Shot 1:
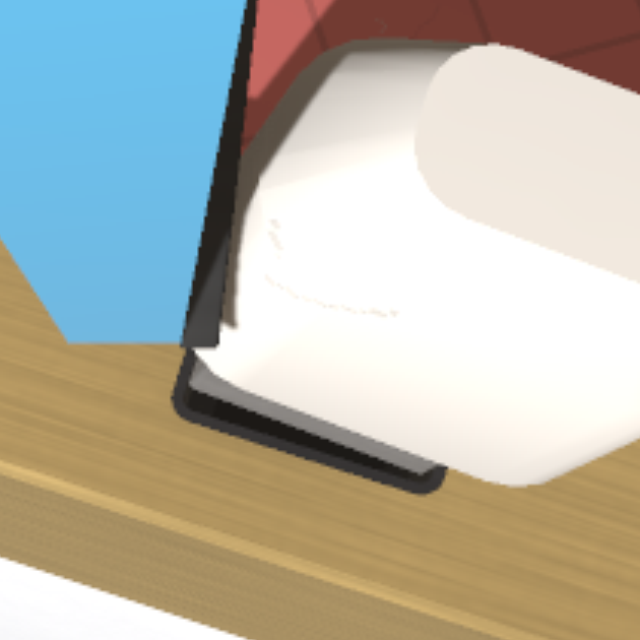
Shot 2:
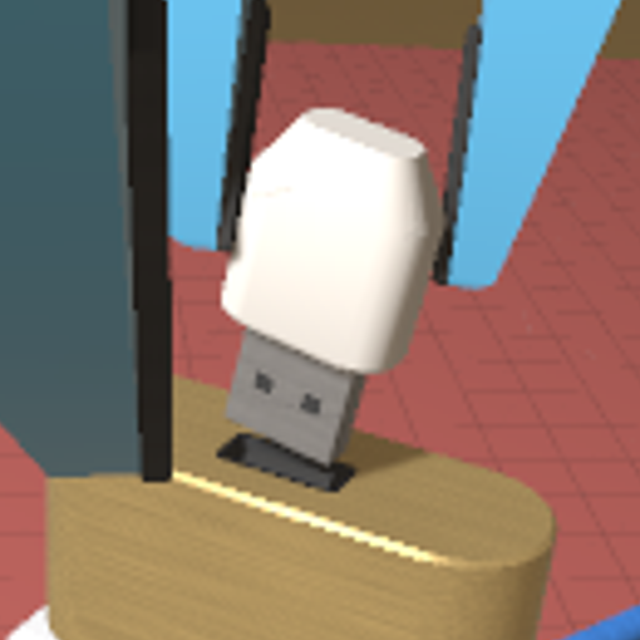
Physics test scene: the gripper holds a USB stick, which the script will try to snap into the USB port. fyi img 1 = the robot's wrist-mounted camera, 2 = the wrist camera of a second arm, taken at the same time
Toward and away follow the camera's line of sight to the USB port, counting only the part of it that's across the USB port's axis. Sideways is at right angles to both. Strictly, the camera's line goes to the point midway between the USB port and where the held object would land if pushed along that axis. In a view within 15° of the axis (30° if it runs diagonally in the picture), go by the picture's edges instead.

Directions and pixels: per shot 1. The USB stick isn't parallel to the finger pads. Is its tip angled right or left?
Left

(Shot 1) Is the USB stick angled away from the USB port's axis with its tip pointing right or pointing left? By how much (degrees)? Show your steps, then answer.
Tip at (318, 389)
30 mm back along its center line: (554, 196)
If it were straight, that would be at (418, 165)
The difference has a component of 137.6 px right
At about 30.33 px/mm, that's 137.6 / 30.33 = 4.5 mm
Its rear end leans asin(4.5 / 30) = 9° that way, so its tip points left
Final answer: Left, 9 deg

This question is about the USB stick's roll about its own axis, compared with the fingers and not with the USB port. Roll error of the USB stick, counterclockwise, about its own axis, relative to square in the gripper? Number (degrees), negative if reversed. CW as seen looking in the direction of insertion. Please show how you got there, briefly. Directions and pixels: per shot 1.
Across its tip, its midline runs from (201, 344) to (436, 433)
Square in the fingers, that would run from (194, 386) to (440, 391)
So it's rolled about 20° clockwise
Final answer: -20

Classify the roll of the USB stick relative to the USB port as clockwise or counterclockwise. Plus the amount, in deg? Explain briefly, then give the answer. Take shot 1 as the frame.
Across its tip, its midline runs from (201, 344) to (436, 433)
Matched to the USB port, that would run from (200, 346) to (436, 431)
So it's rolled about 1° clockwise
Final answer: Clockwise, 1 deg

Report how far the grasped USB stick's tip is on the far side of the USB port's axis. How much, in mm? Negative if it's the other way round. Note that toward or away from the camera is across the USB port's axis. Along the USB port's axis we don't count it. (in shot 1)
-0.5

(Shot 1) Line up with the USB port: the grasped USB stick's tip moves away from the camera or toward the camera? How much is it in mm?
Away, 0.5 mm
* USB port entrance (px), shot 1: (318, 398)
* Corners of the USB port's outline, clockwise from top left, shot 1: (210, 312), (457, 389), (429, 487), (179, 407)
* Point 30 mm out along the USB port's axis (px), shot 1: (413, 188)
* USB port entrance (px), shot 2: (286, 462)
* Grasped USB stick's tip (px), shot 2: (284, 434)
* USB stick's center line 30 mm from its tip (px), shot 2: (356, 161)
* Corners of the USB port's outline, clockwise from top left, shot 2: (219, 455), (242, 434), (354, 469), (332, 491)
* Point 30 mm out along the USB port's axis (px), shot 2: (311, 181)
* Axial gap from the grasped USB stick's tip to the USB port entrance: 3.4 mm
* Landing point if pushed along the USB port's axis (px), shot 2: (282, 463)
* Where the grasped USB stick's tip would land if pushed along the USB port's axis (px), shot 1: (310, 406)

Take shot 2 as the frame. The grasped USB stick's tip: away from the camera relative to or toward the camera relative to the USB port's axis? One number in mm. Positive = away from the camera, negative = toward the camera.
-0.4
